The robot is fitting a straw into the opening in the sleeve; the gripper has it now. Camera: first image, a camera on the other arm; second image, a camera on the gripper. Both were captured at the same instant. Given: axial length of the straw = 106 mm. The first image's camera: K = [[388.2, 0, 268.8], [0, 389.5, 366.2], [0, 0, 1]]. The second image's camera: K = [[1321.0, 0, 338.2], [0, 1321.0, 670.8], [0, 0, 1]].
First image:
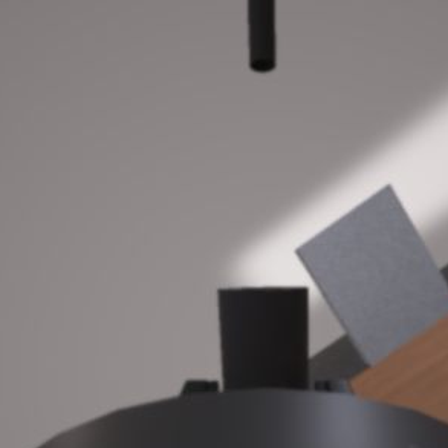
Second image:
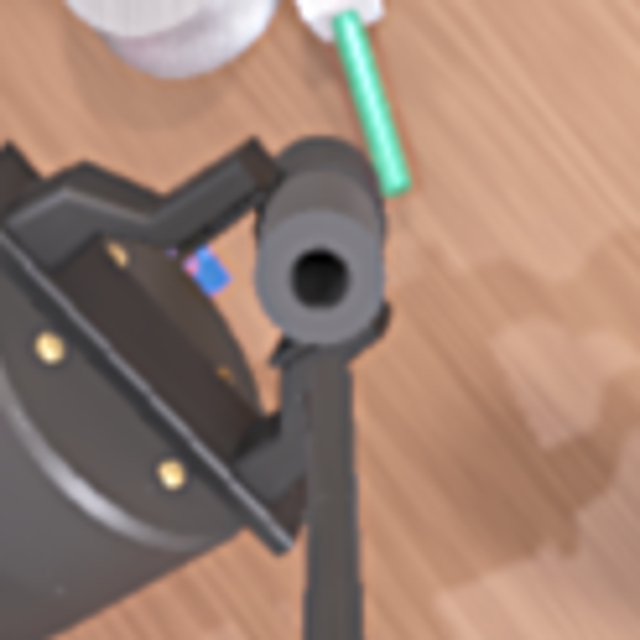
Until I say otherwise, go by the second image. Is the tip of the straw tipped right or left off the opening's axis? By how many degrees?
Right, 0.1°

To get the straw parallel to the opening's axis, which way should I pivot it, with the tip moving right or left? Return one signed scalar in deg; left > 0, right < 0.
+0.1
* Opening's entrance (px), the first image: (263, 288)
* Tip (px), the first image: (262, 66)
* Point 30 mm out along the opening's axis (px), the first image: (259, 151)
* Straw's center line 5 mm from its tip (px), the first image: (262, 39)
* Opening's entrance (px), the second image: (319, 279)
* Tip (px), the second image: (331, 377)
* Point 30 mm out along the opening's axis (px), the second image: (318, 336)
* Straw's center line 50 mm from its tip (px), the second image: (332, 542)
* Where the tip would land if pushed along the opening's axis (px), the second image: (330, 280)
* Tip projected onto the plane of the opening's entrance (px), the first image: (268, 287)

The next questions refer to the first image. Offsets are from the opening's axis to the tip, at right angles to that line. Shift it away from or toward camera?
Toward

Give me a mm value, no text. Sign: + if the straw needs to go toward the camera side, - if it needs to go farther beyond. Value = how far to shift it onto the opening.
1
